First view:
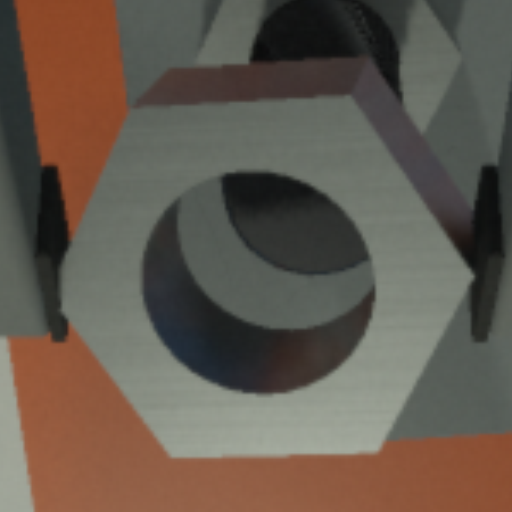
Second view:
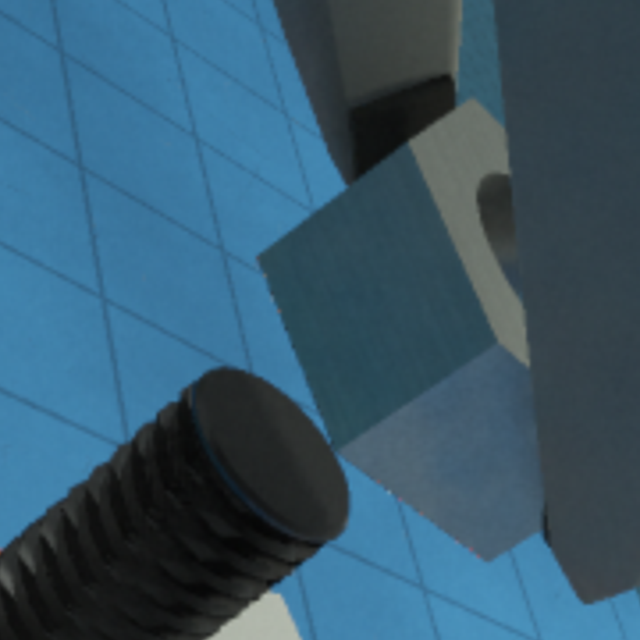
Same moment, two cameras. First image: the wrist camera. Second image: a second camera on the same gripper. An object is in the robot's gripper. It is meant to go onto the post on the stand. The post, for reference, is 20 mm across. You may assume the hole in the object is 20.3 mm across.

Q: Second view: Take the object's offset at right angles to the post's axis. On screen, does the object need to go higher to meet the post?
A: Yes
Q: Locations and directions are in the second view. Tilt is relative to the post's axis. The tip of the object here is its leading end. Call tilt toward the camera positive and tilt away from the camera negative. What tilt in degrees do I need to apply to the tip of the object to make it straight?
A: +3°
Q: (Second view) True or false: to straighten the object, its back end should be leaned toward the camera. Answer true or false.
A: false
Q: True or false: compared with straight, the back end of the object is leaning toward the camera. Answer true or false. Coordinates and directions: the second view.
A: true
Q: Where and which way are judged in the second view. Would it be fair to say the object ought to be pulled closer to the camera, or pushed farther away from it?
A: pushed
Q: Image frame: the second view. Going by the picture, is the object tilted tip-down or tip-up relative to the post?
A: tip-up
